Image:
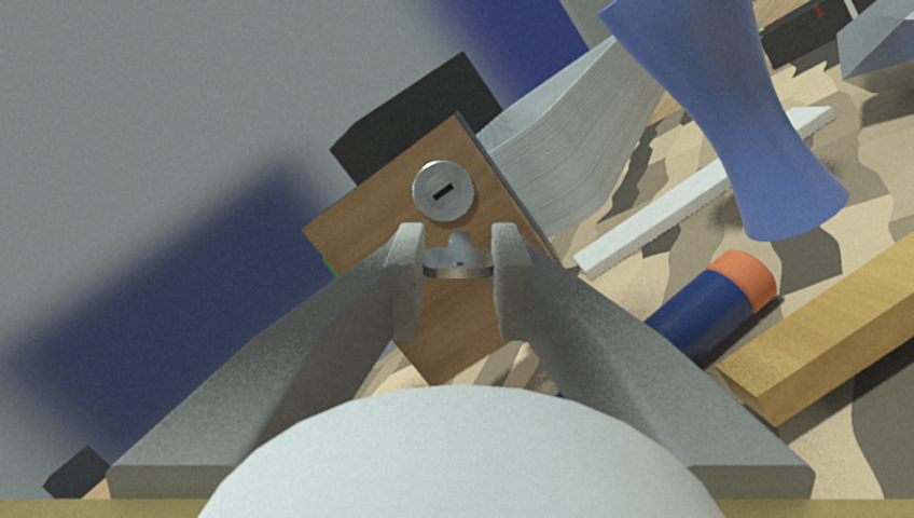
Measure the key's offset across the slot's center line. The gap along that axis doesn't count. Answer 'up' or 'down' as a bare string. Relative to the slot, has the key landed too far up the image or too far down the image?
down
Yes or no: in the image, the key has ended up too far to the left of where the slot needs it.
No
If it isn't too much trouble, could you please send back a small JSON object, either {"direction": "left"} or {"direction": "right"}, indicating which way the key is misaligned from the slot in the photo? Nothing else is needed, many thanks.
{"direction": "right"}
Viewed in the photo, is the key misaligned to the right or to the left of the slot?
Right
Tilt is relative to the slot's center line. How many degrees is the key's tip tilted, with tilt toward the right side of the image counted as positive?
-2.0°
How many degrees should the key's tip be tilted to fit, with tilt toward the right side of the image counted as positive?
2.0°
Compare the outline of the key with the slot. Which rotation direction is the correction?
Counterclockwise
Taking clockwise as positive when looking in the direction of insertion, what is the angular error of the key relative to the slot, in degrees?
36.0°
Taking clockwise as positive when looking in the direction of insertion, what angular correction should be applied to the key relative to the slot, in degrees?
-36.0°
